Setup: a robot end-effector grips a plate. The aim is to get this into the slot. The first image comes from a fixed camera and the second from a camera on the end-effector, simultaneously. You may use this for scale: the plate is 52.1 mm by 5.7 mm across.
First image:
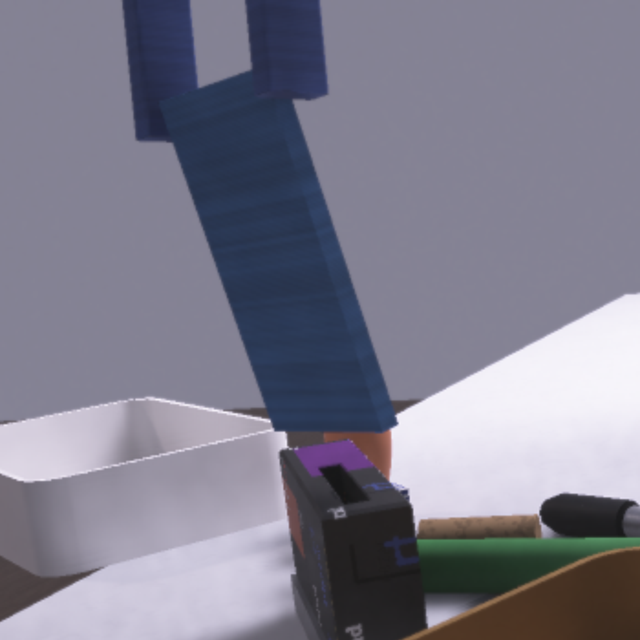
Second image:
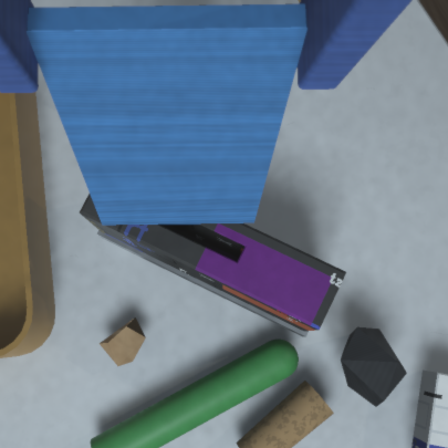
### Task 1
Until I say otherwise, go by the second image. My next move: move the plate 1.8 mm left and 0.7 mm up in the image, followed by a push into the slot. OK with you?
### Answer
No. Tilt the plate's rear end 3° left and 11° down in the image, pivoting on its leading end. Roll it 28° clockwise, as seen from its rear end. Then make that move, and slide it straight in.
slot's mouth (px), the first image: [342, 482]
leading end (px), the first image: [333, 428]
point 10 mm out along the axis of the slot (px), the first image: [337, 446]
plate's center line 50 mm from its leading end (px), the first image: [274, 253]
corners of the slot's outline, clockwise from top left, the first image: [317, 466], [339, 463], [370, 499], [345, 504]
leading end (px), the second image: [178, 216]
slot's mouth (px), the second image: [176, 223]
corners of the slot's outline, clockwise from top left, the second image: [117, 185], [245, 245], [237, 262], [109, 200]
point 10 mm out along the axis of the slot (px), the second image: [174, 217]
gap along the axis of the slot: 14.8 mm
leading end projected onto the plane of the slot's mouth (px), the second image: [181, 224]
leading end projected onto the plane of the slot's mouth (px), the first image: [340, 480]
